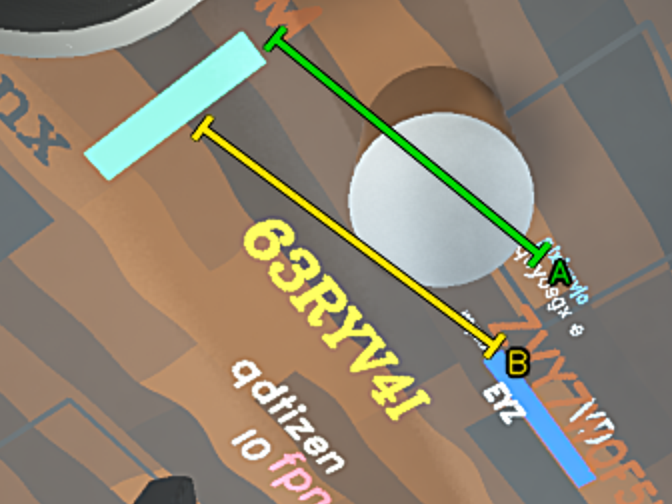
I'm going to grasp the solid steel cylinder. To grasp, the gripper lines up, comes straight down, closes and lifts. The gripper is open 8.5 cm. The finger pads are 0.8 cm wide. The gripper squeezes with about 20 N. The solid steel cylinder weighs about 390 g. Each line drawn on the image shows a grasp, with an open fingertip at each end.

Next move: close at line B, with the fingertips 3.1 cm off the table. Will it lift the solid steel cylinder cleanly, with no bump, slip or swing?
No
